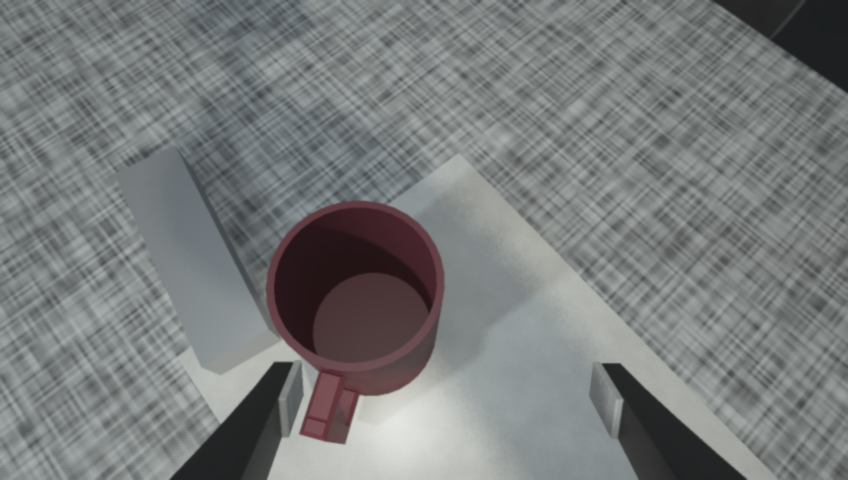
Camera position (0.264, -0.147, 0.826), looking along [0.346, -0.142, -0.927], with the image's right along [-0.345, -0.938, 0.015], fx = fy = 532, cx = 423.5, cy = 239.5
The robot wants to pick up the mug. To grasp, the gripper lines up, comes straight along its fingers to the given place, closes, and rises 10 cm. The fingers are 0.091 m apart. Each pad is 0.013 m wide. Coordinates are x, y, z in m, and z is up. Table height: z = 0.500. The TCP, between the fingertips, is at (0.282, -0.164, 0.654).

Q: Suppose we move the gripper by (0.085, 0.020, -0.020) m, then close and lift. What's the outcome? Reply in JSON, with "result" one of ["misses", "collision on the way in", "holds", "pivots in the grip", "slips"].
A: {"result": "misses"}

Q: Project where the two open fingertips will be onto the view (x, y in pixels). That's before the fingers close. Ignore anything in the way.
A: (206, 197) and (434, 199)
